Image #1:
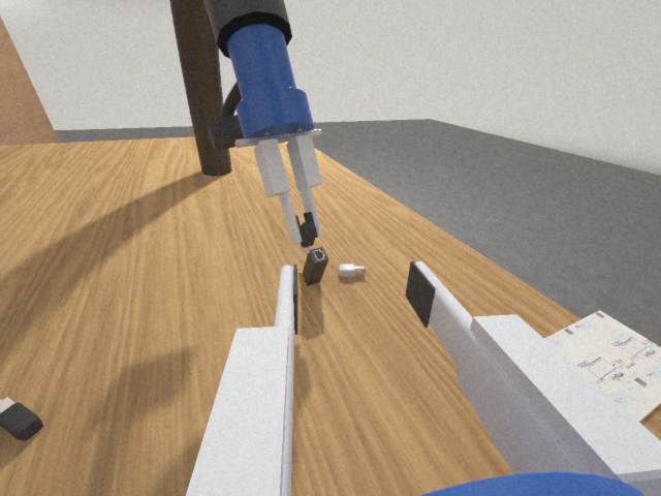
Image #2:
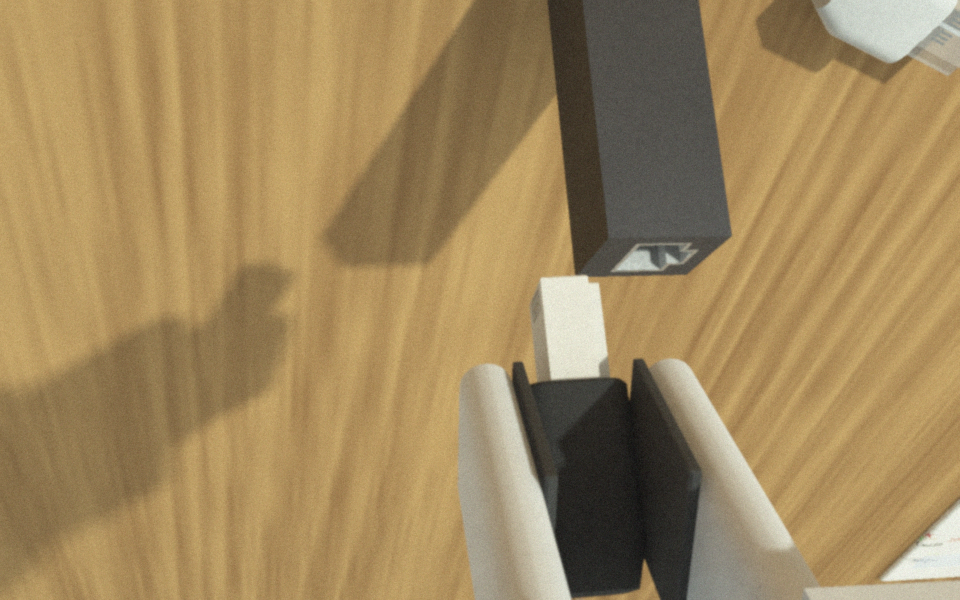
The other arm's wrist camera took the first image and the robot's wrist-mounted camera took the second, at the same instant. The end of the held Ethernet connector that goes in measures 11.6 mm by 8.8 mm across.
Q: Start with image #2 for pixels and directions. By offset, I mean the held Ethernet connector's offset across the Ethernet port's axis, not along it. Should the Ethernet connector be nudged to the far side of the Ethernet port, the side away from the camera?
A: Yes
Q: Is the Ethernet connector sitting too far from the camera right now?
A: No
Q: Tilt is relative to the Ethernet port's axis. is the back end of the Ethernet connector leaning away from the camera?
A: no
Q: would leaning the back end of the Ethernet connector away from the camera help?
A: yes
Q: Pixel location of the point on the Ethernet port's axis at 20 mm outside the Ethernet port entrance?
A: (665, 386)
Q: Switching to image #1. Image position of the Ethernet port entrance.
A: (318, 254)
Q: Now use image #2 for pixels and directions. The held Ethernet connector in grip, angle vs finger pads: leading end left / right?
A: Left
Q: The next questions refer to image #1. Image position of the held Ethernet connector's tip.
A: (304, 250)
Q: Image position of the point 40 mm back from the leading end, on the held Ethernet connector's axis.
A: (308, 226)
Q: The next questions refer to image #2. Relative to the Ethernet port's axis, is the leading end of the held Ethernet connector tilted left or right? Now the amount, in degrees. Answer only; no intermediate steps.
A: Left, 1°
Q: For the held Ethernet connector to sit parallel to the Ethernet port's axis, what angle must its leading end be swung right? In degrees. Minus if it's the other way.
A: 1
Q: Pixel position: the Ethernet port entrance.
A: (650, 257)
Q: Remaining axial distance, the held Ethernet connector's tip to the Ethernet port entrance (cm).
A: 0.66 cm
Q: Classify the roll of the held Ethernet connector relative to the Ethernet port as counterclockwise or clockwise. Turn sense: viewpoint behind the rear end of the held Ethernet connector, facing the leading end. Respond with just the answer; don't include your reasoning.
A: Counterclockwise
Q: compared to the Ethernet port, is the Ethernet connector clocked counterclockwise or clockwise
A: counterclockwise
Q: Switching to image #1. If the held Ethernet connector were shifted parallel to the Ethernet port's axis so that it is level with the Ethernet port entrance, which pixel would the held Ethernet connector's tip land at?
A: (303, 253)
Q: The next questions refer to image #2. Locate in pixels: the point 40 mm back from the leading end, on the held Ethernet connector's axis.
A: (589, 576)
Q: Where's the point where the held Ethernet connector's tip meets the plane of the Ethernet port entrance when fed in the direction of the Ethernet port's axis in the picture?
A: (553, 245)
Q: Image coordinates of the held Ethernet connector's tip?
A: (557, 289)
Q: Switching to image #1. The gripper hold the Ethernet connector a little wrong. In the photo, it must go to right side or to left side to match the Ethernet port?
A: Right side
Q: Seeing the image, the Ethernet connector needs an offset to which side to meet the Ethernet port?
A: The right
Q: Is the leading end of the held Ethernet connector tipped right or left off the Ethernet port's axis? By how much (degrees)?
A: Right, 2°
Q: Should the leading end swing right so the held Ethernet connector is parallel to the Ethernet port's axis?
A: No
